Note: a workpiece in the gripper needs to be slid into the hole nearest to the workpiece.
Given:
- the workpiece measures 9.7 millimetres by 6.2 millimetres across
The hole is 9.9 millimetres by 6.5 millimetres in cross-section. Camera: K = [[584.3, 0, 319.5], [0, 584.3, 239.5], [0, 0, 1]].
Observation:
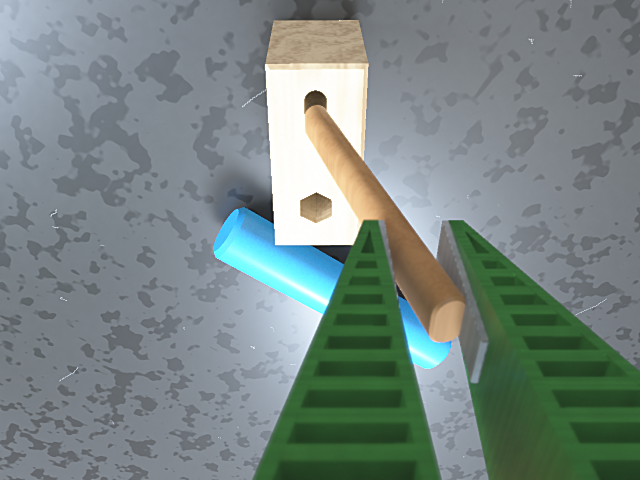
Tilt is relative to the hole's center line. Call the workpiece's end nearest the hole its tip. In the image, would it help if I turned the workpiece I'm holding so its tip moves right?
Yes

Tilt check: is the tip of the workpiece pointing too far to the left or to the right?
left
